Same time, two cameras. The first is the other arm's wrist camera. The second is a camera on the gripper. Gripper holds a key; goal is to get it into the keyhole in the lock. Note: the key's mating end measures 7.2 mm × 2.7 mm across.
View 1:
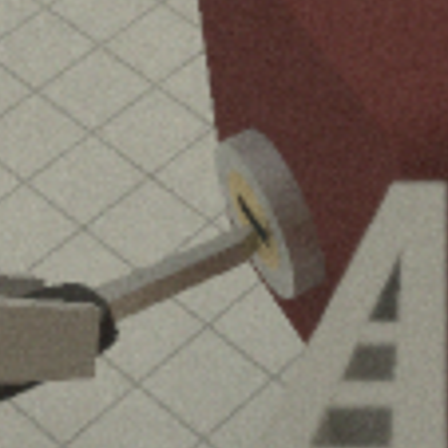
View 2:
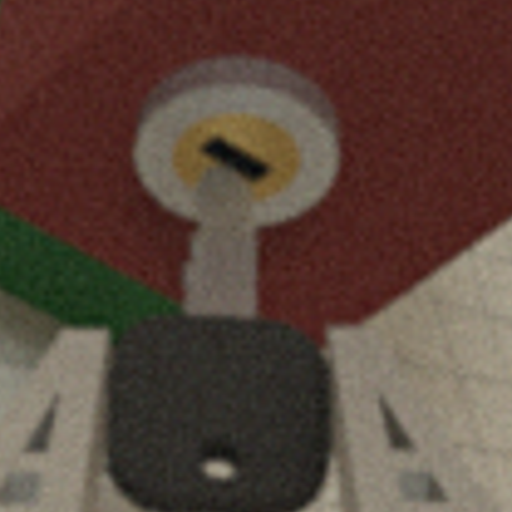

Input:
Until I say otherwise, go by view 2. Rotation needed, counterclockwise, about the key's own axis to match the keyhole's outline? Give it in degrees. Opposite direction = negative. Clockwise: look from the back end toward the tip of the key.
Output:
-34.0
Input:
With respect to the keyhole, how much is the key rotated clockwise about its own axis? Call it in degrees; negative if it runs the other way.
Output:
-34.0
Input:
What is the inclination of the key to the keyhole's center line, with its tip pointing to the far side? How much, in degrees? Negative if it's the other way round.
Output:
0.5
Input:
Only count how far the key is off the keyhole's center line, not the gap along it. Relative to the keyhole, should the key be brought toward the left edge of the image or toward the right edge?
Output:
It should be brought toward the right edge.
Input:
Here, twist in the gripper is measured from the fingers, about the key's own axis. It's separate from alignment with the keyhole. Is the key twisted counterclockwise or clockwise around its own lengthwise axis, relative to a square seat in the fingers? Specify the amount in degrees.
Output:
Clockwise, 5.1 degrees
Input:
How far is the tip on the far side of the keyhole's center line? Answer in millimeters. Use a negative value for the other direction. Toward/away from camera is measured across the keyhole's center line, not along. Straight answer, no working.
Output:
2
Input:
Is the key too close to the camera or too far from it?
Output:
Too far
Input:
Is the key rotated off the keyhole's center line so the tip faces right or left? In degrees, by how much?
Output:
Left, 2.2 degrees
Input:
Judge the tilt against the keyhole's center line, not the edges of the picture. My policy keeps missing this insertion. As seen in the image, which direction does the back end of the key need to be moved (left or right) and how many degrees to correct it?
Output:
Left, 2.2 degrees
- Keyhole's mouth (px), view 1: (253, 220)
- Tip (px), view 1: (253, 236)
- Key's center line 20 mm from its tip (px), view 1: (103, 305)
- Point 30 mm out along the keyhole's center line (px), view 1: (21, 325)
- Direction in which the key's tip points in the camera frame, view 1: [0.84, -0.36, 0.39]
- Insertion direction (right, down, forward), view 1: [0.86, -0.37, 0.36]
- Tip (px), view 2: (217, 175)
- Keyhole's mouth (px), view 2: (236, 159)
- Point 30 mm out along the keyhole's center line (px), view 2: (227, 393)
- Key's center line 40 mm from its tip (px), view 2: (219, 501)
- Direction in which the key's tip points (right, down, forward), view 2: [0.00, -0.72, 0.70]
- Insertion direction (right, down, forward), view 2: [0.04, -0.72, 0.69]
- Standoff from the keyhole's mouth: 0 mm
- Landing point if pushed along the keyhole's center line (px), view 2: (217, 174)
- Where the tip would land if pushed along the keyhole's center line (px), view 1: (255, 235)
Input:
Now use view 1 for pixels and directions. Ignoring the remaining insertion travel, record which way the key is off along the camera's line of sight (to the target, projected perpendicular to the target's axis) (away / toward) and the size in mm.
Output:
Away, 2 mm
